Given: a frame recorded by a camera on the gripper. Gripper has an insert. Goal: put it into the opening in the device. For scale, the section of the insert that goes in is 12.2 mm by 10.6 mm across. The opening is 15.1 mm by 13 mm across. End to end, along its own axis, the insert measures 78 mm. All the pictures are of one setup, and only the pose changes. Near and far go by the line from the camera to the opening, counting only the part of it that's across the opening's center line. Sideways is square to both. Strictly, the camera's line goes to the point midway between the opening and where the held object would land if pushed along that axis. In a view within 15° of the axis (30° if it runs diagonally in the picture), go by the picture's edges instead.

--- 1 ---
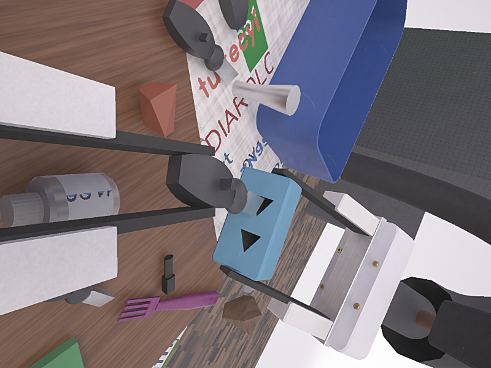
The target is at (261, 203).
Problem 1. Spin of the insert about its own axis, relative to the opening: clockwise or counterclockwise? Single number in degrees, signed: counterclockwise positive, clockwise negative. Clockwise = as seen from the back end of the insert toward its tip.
18
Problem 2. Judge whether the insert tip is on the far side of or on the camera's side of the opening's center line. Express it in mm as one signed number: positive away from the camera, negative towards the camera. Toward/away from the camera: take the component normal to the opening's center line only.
0.5
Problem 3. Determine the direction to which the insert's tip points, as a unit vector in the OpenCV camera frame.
[0.43, 0.23, 0.87]

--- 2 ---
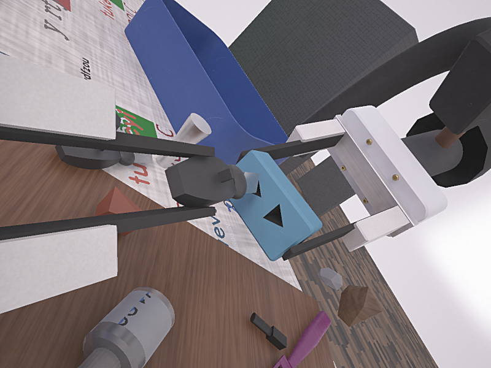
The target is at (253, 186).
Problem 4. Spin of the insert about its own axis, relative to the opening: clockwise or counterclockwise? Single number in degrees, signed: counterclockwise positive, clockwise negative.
-21
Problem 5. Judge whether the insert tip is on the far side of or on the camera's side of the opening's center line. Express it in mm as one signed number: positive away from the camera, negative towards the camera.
-3.9
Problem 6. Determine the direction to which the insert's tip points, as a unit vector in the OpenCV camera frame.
[0.40, -0.01, 0.92]

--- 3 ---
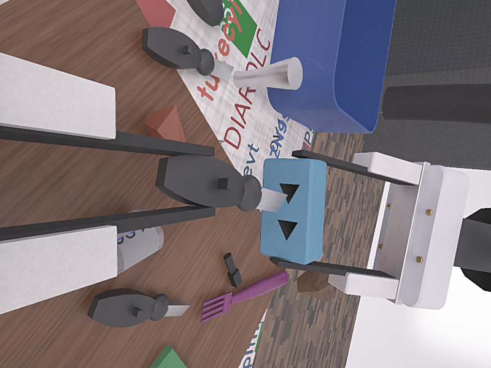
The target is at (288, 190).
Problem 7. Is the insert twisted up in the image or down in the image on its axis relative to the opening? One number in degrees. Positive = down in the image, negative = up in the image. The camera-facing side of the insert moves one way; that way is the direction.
-3
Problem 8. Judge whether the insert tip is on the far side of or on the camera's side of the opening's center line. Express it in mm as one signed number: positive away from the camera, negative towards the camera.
-2.9
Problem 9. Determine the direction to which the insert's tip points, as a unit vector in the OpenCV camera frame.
[0.67, 0.19, 0.72]

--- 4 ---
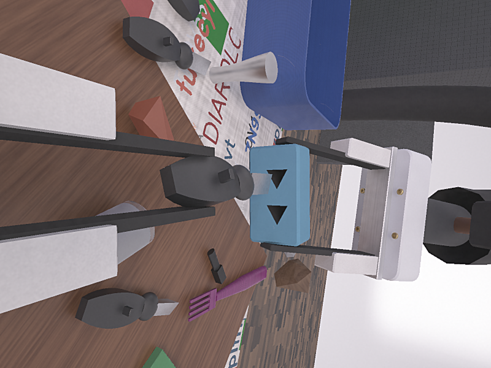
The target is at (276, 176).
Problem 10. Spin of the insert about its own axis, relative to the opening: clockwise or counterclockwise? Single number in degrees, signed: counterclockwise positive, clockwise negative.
17
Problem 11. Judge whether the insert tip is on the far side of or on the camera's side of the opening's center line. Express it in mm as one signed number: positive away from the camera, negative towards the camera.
-0.5
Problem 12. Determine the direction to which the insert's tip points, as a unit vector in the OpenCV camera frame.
[0.53, 0.00, 0.85]

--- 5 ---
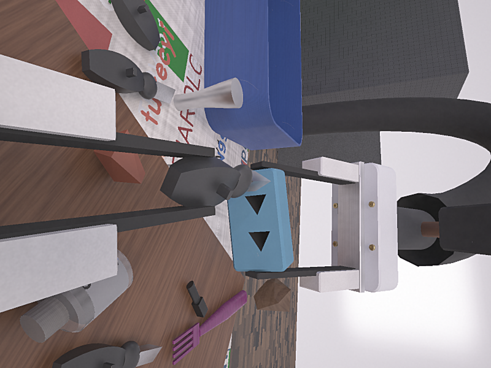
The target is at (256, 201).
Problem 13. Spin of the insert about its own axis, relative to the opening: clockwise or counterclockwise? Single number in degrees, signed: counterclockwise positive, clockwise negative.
-36
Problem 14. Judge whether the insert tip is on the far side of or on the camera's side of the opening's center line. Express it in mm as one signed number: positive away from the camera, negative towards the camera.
-7.6
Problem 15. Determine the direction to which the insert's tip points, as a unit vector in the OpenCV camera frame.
[0.49, -0.01, 0.87]

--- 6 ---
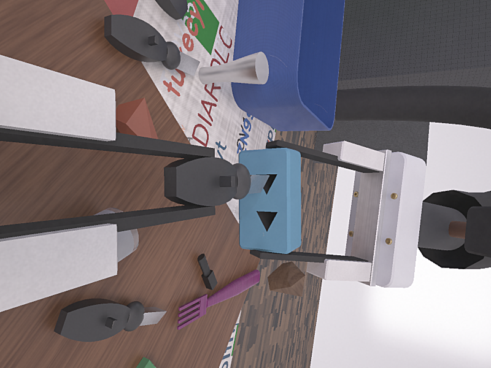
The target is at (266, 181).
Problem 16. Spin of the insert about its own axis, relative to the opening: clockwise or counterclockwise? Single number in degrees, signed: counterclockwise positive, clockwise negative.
0
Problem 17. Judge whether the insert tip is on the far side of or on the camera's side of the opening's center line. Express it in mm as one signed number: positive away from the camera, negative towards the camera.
0.0
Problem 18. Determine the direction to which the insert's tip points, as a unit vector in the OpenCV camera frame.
[0.49, -0.01, 0.87]

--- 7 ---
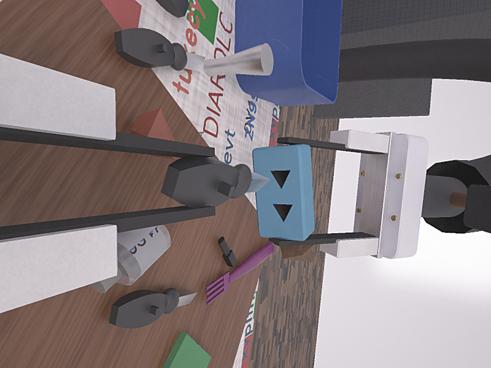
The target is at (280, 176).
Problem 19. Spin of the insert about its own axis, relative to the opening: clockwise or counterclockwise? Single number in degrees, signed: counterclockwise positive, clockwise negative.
-22
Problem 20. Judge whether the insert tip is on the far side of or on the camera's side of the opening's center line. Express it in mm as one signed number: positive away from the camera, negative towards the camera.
1.3
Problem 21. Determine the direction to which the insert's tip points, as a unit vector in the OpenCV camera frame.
[0.49, -0.01, 0.87]

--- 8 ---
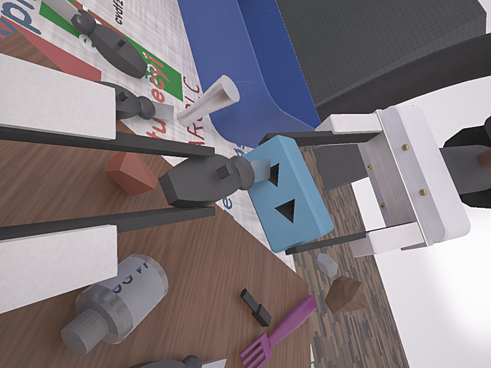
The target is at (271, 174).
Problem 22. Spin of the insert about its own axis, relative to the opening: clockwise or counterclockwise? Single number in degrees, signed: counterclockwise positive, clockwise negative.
-2
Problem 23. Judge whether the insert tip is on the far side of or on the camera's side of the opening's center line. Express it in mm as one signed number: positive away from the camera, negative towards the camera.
1.9
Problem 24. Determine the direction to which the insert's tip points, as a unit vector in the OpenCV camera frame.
[0.54, -0.15, 0.83]
